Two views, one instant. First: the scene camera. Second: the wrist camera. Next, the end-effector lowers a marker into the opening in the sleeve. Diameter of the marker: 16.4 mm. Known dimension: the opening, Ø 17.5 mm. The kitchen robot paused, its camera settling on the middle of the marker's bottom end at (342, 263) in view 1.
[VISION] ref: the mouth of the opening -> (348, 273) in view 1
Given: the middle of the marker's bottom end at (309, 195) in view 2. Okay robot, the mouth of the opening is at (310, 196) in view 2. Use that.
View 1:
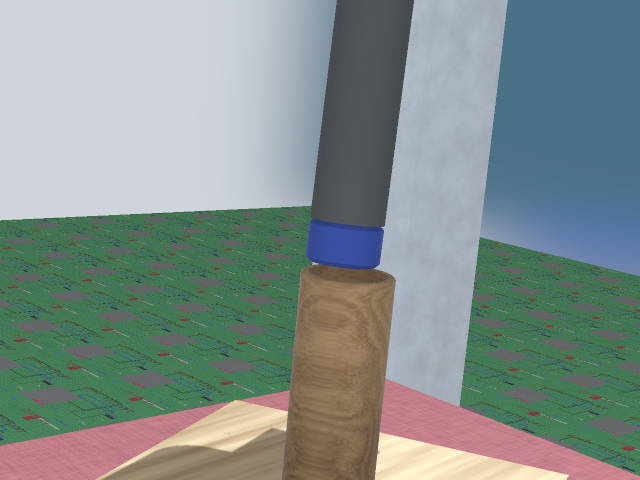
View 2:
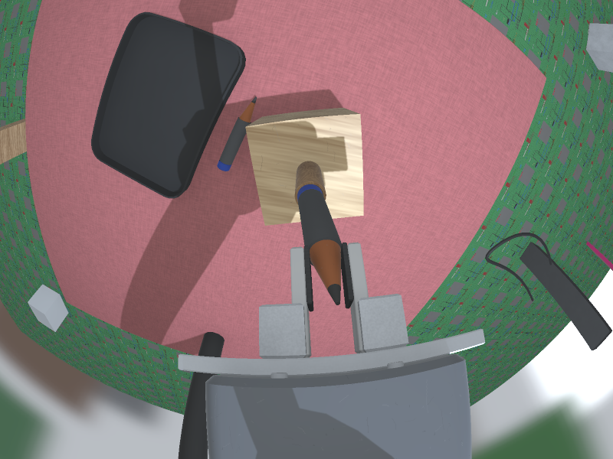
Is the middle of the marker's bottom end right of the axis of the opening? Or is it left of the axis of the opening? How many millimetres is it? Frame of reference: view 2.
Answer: 0.5 mm left

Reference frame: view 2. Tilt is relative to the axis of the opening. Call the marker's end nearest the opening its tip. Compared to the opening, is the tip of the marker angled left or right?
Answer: Left.

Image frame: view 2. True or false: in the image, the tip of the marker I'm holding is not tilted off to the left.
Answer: False

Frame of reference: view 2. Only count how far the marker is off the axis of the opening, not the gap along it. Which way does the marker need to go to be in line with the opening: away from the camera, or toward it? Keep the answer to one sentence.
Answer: It needs to go away from the camera.

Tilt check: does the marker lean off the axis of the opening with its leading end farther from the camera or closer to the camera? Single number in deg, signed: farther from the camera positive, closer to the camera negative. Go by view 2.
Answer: 0
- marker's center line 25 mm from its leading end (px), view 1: (356, 149)
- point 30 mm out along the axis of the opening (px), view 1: (362, 136)
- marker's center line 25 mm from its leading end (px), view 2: (314, 212)
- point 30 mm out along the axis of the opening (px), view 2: (312, 217)
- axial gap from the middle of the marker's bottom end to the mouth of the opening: 2.0 mm
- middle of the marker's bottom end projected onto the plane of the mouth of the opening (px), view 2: (309, 194)
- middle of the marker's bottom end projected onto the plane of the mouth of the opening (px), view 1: (341, 272)

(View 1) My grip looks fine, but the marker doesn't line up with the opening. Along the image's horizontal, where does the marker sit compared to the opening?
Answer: To the left of it.
